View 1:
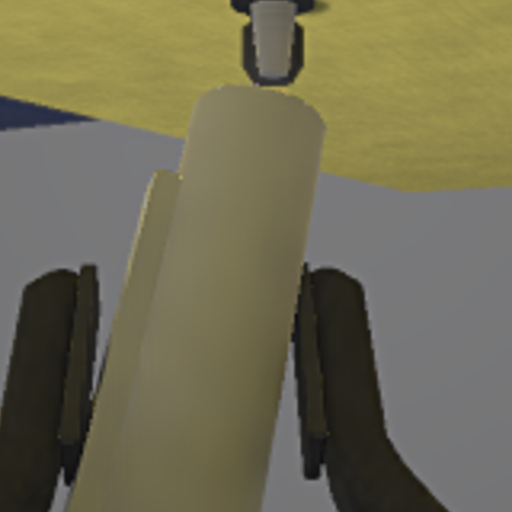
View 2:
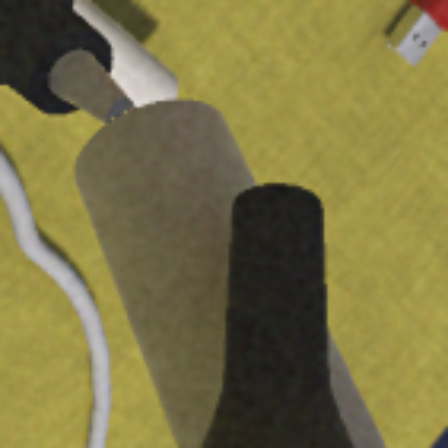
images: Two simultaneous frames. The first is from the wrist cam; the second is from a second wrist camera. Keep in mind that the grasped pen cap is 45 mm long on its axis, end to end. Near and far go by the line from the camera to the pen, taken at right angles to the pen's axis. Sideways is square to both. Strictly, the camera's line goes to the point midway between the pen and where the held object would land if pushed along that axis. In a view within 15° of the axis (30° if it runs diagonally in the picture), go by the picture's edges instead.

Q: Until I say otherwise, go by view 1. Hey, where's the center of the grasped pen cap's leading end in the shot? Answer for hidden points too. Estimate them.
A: (260, 117)

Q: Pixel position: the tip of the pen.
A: (273, 74)

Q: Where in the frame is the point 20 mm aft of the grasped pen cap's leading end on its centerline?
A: (220, 310)

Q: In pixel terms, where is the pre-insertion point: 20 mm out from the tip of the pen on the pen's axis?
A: (274, 276)

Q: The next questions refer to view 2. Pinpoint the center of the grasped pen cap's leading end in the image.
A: (151, 151)

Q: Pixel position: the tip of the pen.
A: (120, 112)

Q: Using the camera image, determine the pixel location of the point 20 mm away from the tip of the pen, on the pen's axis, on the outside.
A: (274, 240)

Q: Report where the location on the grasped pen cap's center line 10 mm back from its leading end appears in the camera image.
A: (192, 244)

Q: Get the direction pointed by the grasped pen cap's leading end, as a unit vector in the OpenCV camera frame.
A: [-0.43, -0.72, 0.55]

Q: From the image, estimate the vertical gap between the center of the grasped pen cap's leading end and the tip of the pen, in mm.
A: 4.4

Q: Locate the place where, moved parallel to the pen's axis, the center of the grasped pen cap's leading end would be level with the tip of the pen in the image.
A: (120, 125)

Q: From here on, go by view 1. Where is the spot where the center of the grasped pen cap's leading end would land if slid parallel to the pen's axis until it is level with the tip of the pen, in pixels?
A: (260, 74)

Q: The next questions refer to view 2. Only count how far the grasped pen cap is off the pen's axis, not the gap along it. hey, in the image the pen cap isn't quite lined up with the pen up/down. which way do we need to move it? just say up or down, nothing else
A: up

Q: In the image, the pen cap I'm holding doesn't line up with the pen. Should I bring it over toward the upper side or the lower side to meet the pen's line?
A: upper

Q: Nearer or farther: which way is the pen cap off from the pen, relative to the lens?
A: Farther

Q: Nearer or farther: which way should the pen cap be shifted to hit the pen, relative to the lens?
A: Nearer

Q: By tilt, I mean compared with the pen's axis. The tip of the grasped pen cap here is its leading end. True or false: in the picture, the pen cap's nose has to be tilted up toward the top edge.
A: False

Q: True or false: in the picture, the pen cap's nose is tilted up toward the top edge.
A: True

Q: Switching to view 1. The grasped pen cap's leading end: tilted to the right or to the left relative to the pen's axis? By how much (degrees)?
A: 10° right

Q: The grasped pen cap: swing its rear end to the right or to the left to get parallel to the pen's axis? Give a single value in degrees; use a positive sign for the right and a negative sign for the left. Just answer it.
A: 10
